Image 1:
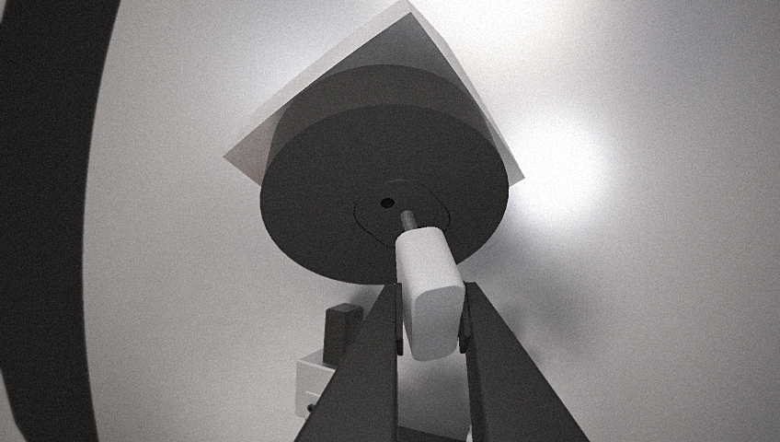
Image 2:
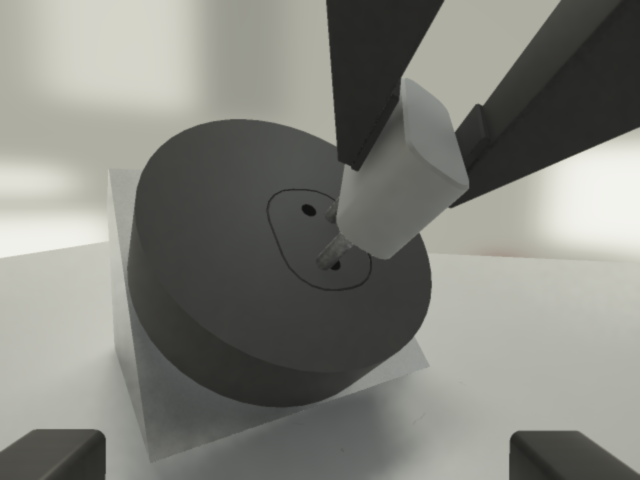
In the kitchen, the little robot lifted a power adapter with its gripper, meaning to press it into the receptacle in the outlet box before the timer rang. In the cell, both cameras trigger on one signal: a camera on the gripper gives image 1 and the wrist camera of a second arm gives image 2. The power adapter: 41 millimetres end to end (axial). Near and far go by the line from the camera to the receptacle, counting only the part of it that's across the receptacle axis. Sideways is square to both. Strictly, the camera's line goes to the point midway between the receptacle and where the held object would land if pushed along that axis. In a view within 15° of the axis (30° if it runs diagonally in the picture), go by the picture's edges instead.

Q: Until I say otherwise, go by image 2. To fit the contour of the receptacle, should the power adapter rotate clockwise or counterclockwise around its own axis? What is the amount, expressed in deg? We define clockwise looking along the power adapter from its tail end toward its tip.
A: 34 degrees counterclockwise

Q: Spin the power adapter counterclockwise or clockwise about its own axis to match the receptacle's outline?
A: Counterclockwise

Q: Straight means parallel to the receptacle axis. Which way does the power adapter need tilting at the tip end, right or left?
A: Right

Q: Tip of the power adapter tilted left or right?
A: Left

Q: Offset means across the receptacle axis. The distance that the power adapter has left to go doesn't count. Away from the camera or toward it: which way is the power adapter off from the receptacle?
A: toward

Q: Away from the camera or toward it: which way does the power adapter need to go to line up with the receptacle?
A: away

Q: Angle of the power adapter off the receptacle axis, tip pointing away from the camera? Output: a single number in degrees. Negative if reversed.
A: -6

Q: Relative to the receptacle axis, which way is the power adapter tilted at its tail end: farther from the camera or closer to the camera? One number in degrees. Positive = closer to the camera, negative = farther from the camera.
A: -6

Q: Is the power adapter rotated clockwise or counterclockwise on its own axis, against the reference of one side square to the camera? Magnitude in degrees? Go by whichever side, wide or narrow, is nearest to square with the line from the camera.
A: 21 degrees counterclockwise

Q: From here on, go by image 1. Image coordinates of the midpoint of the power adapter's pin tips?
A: (406, 233)

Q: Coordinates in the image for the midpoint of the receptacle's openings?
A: (403, 217)

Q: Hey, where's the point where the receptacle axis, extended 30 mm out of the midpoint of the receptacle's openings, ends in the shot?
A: (412, 287)

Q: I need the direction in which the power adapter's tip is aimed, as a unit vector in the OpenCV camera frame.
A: [-0.19, -0.66, 0.73]

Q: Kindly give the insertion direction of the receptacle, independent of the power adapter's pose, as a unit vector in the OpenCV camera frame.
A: [-0.08, -0.73, 0.68]

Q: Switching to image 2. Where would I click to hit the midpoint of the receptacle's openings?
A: (320, 235)

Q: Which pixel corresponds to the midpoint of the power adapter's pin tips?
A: (326, 240)

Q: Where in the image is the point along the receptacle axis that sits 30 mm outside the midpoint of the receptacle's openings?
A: (373, 158)

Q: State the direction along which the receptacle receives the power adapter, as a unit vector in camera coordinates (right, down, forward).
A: [-0.41, 0.59, 0.69]

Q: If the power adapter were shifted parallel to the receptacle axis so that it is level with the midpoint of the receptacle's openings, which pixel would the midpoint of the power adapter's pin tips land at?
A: (320, 248)

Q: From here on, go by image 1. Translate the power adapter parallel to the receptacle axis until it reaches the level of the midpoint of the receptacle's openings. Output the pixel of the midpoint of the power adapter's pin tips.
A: (405, 226)

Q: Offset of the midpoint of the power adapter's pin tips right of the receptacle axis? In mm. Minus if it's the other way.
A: 1

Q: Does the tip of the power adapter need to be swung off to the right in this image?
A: Yes.

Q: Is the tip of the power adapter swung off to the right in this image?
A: No.
